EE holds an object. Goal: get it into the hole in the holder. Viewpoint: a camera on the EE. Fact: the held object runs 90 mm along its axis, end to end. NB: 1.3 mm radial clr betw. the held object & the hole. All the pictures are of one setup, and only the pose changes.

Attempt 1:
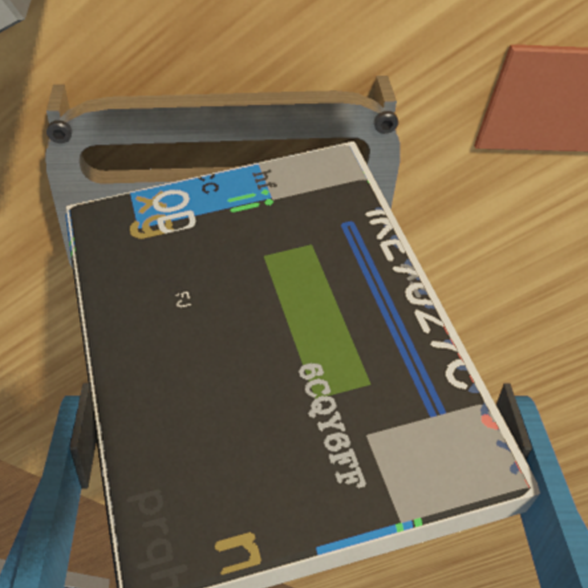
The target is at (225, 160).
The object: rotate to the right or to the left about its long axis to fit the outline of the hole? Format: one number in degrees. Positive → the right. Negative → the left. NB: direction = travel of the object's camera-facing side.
4
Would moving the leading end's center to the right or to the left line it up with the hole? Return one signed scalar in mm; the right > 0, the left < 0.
3.4
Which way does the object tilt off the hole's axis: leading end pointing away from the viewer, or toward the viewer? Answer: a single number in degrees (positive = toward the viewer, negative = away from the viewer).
4
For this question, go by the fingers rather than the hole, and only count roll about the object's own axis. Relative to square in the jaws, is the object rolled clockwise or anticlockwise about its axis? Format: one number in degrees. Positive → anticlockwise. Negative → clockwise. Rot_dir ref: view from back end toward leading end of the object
4
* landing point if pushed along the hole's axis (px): (211, 155)
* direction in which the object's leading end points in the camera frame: [-0.25, -0.75, 0.62]

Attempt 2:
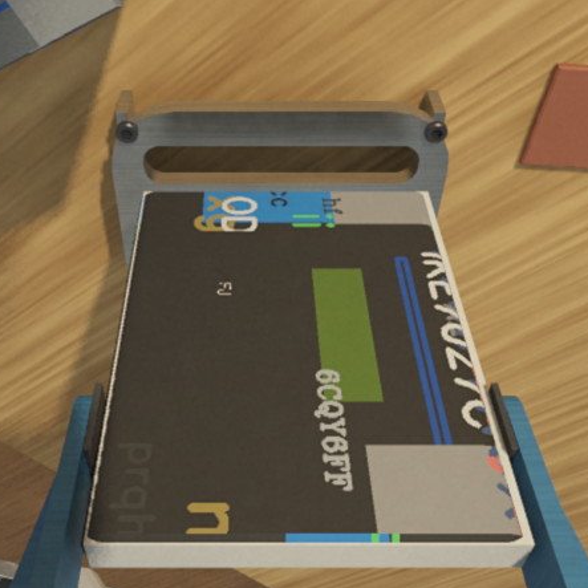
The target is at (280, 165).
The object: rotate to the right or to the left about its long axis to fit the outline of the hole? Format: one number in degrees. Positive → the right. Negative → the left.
0
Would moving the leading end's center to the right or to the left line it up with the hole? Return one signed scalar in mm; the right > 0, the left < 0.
0.0
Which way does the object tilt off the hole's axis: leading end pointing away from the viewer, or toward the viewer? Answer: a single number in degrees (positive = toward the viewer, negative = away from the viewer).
0
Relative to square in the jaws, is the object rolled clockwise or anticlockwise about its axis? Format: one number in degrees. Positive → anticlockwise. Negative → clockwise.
0
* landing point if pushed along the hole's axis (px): (280, 165)
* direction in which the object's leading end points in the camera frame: [0.00, -0.68, 0.73]

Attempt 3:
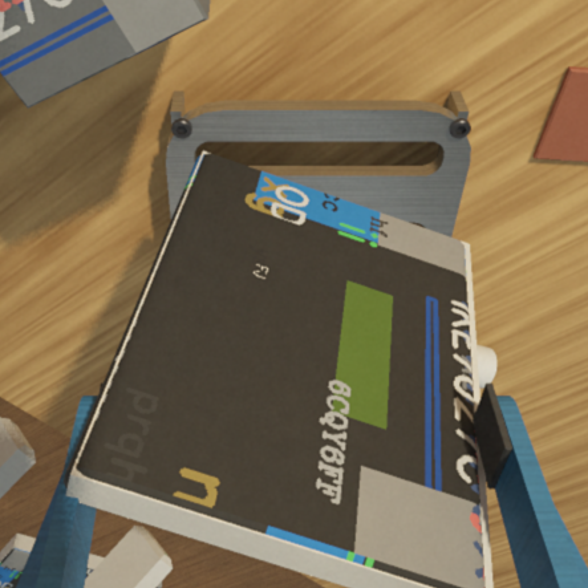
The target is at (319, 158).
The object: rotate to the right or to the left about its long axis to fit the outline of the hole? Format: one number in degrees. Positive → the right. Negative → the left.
-16
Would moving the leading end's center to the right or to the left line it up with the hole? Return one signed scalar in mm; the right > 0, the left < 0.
-1.3
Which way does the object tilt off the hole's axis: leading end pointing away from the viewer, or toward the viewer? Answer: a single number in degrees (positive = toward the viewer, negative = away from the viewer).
-2
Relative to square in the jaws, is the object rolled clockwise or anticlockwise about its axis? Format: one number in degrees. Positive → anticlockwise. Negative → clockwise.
-16
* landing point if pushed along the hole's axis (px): (319, 130)
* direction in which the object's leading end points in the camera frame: [0.18, -0.66, 0.73]

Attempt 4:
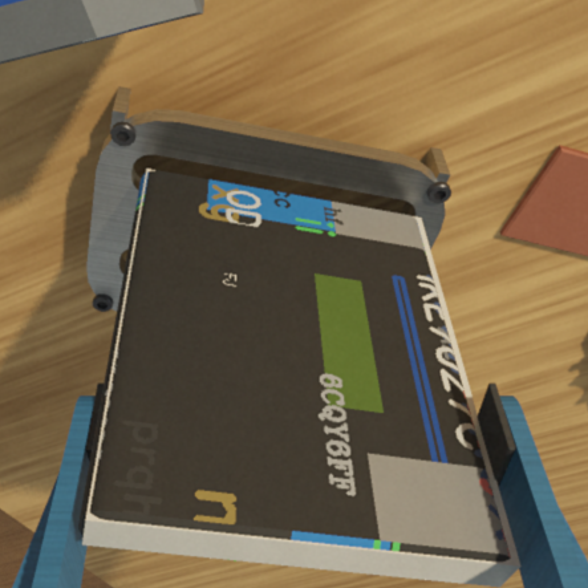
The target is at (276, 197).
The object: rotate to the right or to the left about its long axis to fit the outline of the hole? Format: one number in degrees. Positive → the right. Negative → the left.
0
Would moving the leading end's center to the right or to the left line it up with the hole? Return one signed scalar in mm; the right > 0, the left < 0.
-1.2
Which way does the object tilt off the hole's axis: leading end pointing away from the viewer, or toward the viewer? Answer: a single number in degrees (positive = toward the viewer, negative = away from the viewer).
0
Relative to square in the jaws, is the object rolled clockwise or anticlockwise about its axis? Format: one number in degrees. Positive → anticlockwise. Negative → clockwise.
-12
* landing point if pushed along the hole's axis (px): (281, 198)
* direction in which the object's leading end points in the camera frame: [0.00, -0.68, 0.74]

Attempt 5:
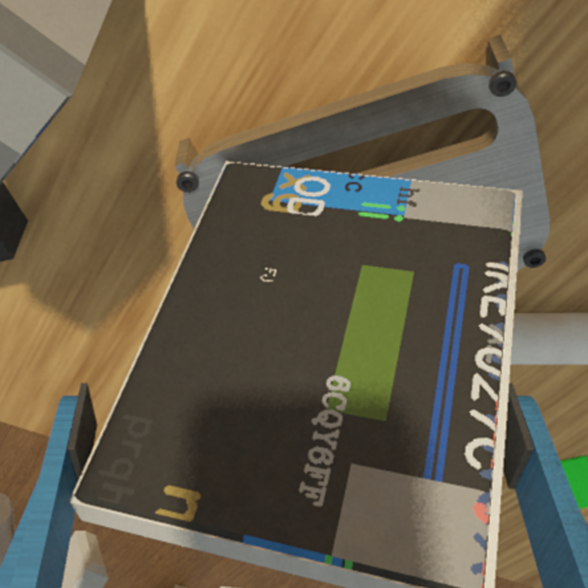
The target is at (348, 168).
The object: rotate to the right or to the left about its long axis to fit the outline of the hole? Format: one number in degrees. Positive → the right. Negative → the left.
-16
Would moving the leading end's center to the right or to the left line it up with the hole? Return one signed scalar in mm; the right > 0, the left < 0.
-3.2
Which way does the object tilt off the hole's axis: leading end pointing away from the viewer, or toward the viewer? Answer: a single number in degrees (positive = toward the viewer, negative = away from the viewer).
3
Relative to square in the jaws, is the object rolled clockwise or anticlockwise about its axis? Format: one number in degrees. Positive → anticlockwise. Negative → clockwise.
7
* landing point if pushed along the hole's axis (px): (360, 162)
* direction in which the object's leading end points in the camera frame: [0.28, -0.74, 0.61]

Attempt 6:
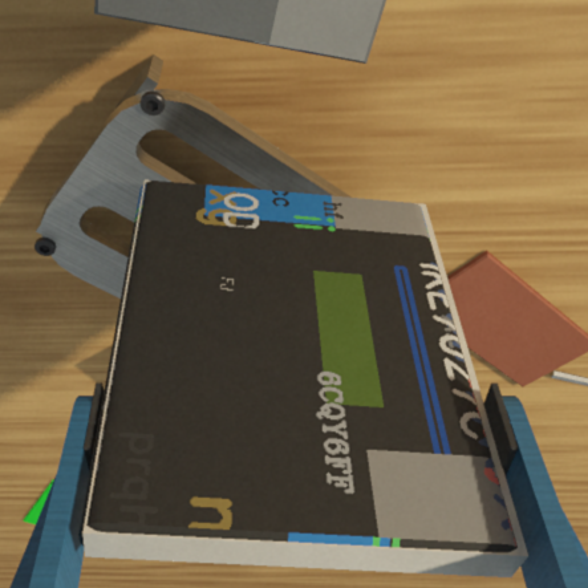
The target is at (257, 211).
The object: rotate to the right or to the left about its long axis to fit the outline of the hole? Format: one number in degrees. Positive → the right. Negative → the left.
31
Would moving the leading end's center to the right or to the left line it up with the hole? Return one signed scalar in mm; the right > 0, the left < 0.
-6.4
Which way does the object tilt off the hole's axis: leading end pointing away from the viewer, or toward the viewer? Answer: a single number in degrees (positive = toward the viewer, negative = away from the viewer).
0
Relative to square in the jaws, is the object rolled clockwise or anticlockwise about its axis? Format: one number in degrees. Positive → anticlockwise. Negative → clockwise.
-6
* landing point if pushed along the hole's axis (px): (282, 182)
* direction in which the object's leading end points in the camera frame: [0.00, -0.68, 0.73]

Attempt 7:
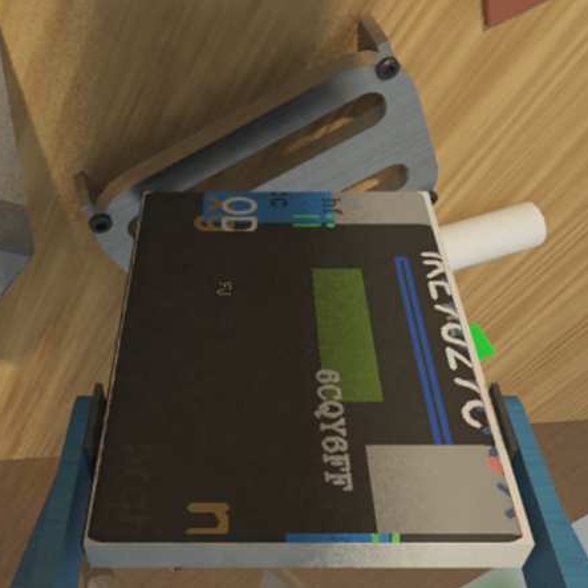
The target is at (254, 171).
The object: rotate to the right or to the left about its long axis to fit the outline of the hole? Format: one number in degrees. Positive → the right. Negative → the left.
-24
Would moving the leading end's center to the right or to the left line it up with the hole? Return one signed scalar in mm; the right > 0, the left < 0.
-3.1
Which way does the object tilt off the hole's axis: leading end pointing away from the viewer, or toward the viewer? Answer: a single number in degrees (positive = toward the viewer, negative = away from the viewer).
-16
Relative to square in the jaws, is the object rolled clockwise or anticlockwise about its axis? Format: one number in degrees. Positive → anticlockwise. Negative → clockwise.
0
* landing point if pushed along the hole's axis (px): (269, 173)
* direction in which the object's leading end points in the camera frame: [0.00, -0.68, 0.73]

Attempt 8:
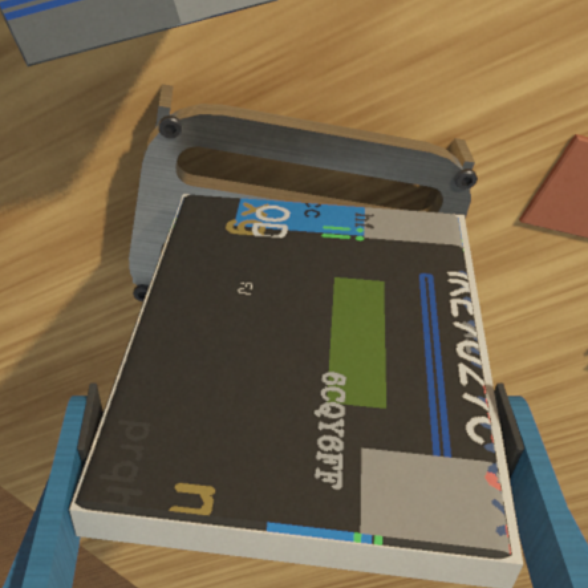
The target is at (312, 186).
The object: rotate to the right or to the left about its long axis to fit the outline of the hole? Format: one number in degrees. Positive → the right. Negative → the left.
12
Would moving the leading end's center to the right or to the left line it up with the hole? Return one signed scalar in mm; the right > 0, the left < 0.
-0.2
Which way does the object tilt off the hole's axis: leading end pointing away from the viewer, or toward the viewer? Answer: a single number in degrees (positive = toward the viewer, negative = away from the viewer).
-3
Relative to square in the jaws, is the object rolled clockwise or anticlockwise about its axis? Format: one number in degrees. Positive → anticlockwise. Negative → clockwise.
0
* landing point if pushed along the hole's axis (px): (312, 185)
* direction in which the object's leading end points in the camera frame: [0.13, -0.63, 0.76]
